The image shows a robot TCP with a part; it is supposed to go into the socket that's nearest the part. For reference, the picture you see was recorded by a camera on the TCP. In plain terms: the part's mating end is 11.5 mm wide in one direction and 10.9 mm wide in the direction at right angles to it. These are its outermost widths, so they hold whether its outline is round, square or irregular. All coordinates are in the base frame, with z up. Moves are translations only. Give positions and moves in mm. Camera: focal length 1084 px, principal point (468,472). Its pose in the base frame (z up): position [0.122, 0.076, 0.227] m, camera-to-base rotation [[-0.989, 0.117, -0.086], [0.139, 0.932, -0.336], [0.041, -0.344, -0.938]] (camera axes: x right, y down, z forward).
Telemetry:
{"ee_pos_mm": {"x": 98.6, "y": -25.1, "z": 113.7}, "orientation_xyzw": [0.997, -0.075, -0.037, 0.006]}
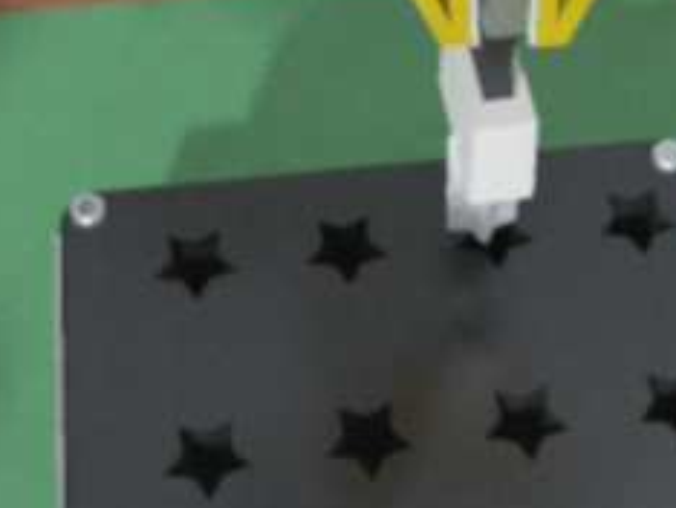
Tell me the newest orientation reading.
[0.997, -0.075, -0.037, 0.006]
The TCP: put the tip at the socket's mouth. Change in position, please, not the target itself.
{"x": -2.9, "y": 0.1, "z": -5.7}
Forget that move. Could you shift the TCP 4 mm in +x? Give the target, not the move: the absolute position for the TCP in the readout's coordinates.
{"x": 102.6, "y": -25.1, "z": 113.7}
